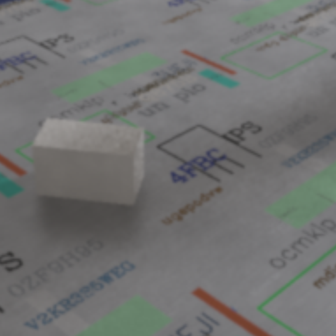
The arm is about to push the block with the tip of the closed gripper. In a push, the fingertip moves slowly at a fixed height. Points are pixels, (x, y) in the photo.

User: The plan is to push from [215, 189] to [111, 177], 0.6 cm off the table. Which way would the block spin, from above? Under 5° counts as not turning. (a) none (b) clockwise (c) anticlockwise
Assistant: a
